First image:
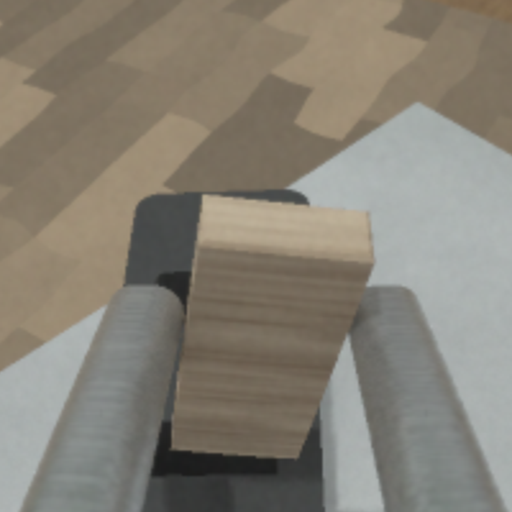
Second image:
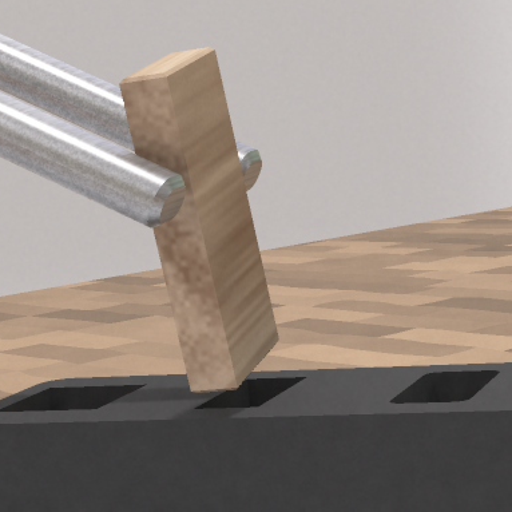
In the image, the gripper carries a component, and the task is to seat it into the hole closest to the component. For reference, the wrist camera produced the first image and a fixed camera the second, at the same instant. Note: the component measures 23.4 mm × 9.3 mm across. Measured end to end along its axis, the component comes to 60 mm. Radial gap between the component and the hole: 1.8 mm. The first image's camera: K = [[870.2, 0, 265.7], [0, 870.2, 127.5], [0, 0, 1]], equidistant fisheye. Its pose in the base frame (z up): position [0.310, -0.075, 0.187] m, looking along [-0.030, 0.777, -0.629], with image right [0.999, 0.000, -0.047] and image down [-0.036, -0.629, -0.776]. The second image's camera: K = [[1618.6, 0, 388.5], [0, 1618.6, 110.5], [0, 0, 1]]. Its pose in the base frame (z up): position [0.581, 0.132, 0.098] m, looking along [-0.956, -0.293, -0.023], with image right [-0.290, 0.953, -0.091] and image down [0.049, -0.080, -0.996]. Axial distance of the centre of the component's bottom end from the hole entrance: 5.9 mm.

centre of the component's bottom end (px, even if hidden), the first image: (234, 434)
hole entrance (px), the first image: (207, 448)
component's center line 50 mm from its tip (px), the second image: (179, 115)
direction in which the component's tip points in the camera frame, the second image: [0.19, 0.96, 0.19]
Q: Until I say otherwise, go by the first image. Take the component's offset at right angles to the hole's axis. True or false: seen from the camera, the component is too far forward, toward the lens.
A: True
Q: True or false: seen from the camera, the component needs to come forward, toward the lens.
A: False
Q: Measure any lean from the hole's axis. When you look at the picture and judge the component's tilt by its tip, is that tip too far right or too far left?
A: The tip is too far left.
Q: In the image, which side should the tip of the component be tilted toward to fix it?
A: Right
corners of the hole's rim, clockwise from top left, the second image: (193, 409), (247, 378), (307, 376), (257, 407)
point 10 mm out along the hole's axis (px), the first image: (202, 422)
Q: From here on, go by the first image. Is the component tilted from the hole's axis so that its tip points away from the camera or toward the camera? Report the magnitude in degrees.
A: away, 5 degrees
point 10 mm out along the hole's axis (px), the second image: (247, 341)
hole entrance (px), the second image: (252, 392)
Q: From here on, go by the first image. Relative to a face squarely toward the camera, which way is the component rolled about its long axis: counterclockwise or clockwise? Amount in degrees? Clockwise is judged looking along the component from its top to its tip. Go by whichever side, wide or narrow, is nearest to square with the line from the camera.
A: counterclockwise, 11 degrees
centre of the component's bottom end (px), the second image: (237, 368)
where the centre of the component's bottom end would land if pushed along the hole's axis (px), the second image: (240, 398)
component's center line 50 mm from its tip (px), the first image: (276, 271)
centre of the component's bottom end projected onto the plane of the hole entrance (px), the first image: (236, 449)
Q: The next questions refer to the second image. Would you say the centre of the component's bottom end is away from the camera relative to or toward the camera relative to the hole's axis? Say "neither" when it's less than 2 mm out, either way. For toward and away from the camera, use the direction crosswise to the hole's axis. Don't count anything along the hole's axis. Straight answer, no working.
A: toward
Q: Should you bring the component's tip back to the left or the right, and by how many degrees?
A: The left, 7°
